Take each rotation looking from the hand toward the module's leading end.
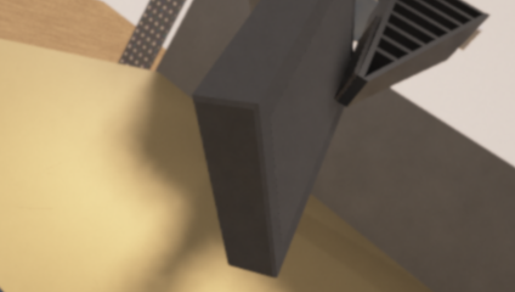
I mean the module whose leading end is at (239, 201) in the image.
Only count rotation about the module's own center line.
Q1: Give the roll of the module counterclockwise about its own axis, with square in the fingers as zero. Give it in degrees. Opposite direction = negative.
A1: -29
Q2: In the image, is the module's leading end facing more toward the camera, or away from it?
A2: Toward
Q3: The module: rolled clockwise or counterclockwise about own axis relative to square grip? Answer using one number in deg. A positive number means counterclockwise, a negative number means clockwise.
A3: -29
